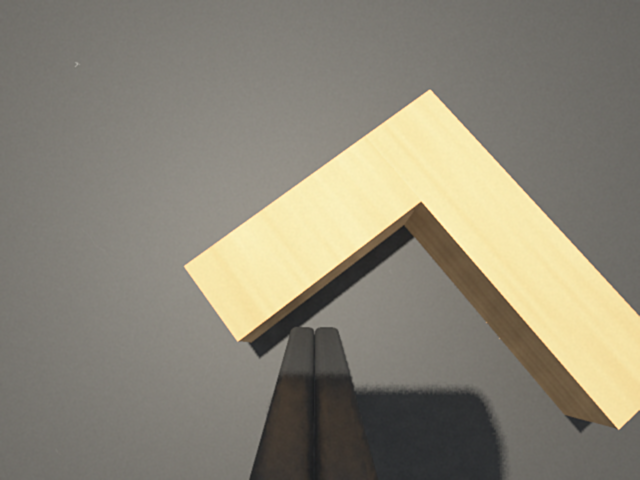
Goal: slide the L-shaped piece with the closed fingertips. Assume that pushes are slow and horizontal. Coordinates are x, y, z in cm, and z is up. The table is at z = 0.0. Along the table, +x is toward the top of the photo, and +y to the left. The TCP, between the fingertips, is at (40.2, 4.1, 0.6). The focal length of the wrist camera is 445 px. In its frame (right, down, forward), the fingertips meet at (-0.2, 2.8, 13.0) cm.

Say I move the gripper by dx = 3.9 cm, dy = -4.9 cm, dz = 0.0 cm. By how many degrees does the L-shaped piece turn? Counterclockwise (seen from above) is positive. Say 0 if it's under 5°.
0
